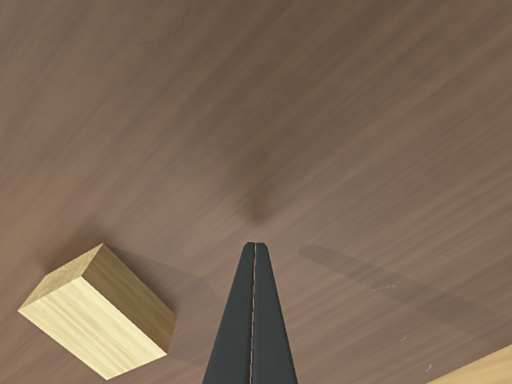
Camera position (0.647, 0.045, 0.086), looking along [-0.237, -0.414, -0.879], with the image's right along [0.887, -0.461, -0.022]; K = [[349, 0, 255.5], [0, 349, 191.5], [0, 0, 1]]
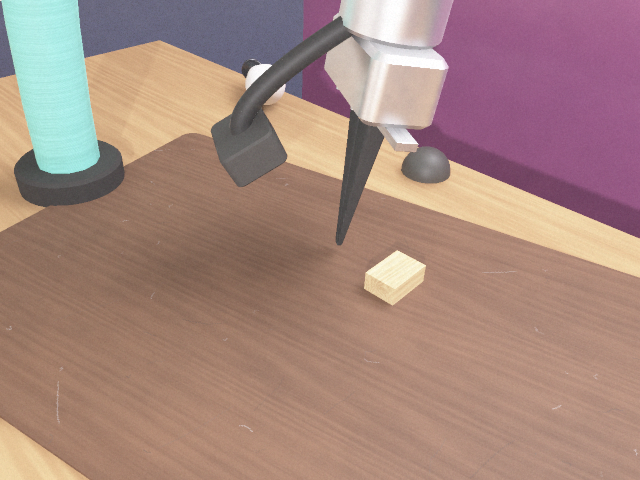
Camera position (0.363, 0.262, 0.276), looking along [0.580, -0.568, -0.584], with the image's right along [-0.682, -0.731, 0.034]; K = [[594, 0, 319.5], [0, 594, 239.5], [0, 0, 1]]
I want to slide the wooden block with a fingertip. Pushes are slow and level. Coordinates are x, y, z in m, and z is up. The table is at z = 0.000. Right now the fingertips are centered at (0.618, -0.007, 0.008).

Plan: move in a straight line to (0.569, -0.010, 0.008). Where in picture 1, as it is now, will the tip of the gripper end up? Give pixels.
(122, 306)

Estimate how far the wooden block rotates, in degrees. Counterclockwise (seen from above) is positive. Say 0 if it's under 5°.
0
